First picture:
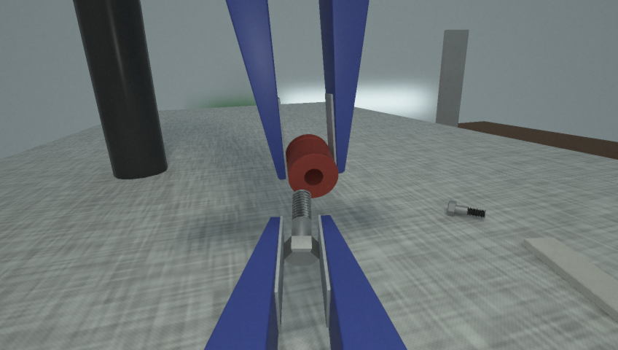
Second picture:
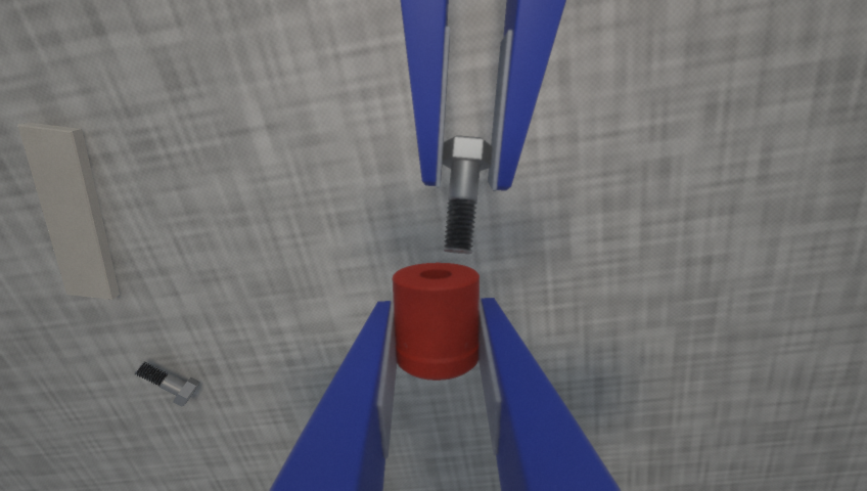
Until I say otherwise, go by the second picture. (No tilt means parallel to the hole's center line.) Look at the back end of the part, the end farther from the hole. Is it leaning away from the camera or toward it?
Away
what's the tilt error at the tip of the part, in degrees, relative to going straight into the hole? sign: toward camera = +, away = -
+19°
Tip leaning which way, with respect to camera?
Toward the camera.
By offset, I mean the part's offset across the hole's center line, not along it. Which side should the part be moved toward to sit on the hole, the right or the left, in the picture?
left
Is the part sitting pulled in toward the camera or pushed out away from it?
Pushed out away from the camera, 5.8 mm.
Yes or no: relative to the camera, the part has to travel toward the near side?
Yes
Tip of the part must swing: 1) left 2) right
2
